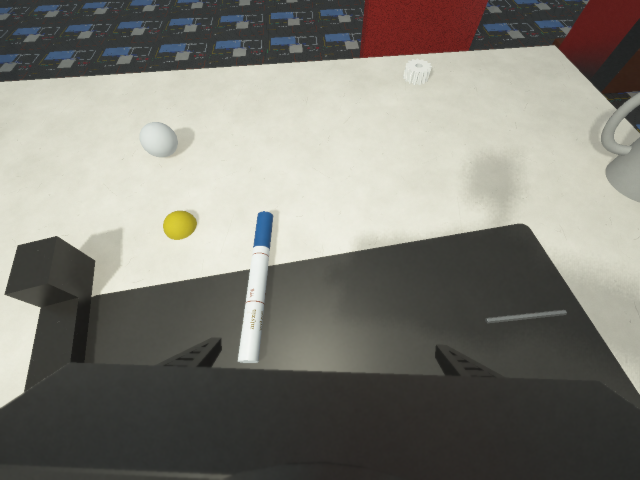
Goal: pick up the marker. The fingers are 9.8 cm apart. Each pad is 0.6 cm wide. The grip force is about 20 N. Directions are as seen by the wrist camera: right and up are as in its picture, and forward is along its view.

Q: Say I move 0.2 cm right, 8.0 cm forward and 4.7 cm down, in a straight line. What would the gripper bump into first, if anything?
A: Nothing

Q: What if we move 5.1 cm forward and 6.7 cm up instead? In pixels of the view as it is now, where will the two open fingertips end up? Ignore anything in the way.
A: (248, 210) and (402, 213)

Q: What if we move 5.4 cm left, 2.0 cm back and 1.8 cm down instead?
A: (67, 406) and (315, 416)
